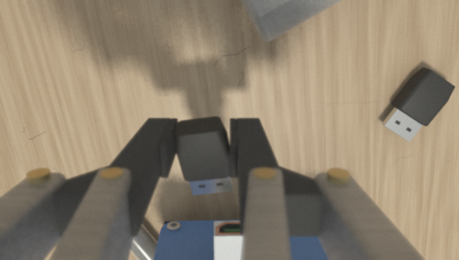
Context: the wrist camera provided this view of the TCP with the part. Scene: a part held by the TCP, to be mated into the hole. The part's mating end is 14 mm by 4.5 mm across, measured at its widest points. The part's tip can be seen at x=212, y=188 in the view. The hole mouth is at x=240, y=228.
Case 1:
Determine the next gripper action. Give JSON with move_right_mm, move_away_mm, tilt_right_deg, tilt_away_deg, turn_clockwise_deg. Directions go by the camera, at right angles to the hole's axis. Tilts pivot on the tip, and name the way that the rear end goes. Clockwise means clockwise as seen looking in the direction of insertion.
{"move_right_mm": 9.6, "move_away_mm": -9.2, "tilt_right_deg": 8, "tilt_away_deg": 19, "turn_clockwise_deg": -2}
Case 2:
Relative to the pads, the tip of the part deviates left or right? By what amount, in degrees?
right, 8°
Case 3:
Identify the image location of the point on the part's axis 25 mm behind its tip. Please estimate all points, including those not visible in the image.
x=200, y=134
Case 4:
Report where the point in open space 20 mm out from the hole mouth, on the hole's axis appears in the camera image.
x=241, y=174
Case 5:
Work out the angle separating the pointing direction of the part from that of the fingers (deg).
72°
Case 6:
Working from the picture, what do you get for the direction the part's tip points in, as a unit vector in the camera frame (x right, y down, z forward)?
[0.13, 0.78, 0.61]
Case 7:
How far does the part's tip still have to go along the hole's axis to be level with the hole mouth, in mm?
10 mm
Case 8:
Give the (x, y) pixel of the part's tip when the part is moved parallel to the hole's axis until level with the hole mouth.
x=213, y=213
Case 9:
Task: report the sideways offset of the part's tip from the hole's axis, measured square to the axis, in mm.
13 mm
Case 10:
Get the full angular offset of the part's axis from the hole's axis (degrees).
20°
